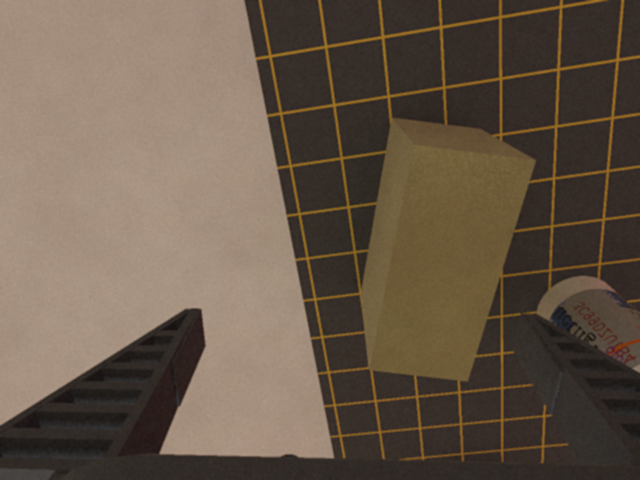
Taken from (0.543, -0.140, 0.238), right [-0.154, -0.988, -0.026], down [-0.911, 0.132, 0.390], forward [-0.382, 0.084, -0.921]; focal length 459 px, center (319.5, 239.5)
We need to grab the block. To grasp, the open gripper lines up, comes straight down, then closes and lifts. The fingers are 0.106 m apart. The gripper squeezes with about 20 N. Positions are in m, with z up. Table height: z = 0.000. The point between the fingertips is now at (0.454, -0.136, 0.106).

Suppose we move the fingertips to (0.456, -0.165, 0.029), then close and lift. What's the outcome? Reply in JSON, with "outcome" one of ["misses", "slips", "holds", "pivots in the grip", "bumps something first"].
{"outcome": "holds"}
